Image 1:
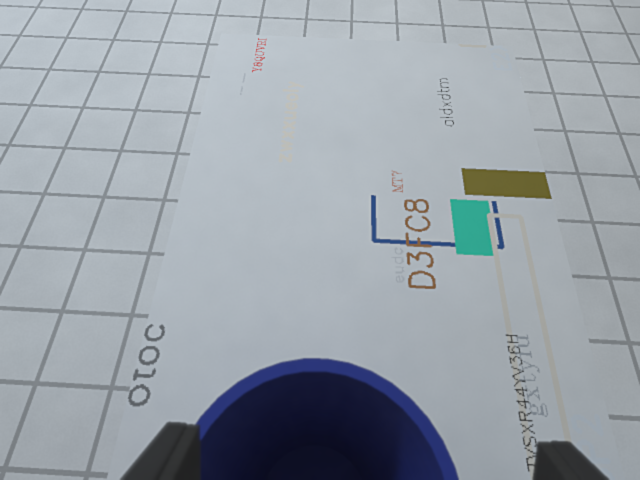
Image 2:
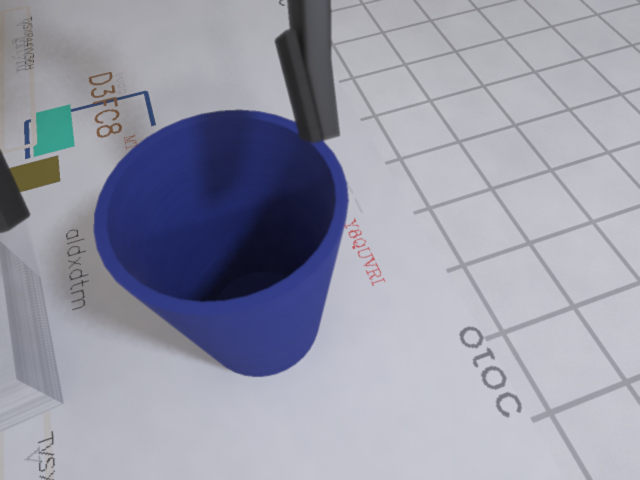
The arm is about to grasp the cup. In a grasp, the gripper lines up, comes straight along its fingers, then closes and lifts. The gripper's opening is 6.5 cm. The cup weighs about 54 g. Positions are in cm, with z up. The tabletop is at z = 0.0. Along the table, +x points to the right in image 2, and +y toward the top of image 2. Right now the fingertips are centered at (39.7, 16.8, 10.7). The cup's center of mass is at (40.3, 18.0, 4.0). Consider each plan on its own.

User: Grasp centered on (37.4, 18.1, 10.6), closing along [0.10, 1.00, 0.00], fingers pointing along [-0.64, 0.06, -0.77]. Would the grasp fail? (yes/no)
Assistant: yes

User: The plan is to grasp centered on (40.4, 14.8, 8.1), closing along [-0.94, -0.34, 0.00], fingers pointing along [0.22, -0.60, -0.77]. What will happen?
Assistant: A finger hits the cup on the way in.

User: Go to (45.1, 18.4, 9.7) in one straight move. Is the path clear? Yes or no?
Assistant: Yes
